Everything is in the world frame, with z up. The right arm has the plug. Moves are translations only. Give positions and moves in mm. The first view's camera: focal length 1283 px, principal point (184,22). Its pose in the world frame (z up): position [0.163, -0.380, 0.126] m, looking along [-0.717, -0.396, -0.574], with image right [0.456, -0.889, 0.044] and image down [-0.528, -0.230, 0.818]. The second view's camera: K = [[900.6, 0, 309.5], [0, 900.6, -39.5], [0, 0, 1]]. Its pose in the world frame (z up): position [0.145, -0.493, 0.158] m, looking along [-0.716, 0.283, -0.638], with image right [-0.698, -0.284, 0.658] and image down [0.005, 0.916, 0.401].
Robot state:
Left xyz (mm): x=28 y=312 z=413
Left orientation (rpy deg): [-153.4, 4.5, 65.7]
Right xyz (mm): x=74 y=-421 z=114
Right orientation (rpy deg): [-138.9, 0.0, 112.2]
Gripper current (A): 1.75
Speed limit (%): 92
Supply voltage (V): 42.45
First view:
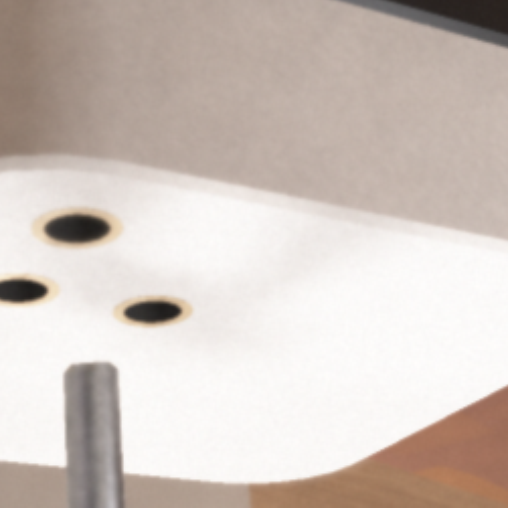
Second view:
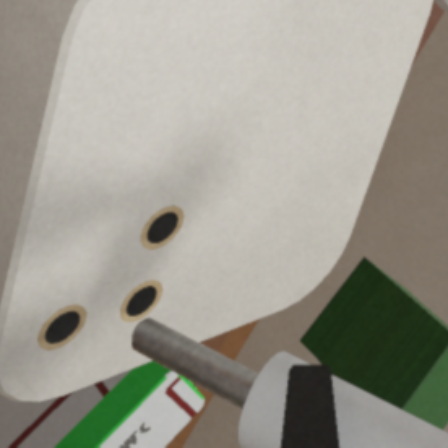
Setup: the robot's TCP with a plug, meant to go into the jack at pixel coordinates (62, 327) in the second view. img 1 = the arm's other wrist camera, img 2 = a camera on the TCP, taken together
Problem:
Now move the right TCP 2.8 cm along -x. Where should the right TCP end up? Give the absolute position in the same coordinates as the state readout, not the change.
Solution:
x=46 y=-421 z=114

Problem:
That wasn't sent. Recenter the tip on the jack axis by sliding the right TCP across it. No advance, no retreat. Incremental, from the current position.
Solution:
x=5 y=3 z=0
